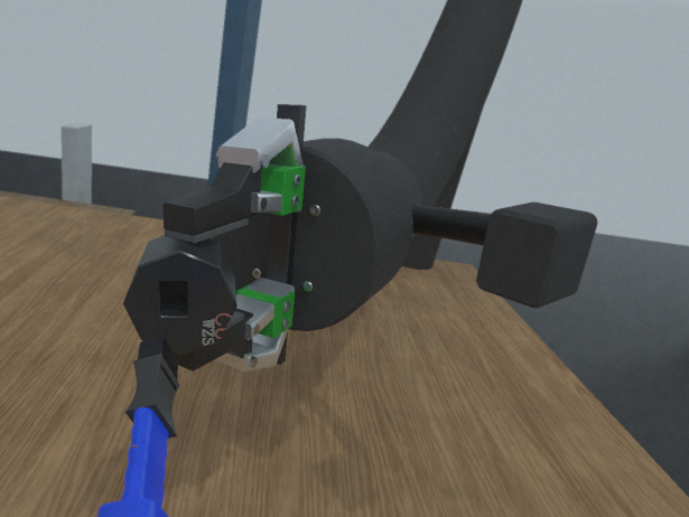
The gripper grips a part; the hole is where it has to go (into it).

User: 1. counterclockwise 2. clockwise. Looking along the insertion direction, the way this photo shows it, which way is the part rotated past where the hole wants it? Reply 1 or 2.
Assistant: 1
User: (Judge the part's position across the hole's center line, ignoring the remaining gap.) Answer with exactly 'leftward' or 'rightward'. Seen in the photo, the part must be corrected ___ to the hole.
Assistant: rightward
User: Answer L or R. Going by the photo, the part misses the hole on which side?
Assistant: L
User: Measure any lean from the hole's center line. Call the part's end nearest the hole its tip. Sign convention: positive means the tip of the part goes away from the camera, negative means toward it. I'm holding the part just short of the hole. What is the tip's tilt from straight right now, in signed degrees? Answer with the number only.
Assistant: -16
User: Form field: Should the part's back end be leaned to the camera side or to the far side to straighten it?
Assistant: The back end should be leaned 16° to the camera side.
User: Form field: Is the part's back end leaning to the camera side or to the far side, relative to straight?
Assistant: The back end leans 16° to the far side.
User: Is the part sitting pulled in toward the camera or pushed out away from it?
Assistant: Pushed out away from the camera, 6.5 mm.
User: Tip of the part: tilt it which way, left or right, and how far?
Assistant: 4° to the right
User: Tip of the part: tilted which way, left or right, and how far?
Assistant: 4° to the left
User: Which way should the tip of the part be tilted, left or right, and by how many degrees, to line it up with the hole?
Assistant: Right, 4 degrees
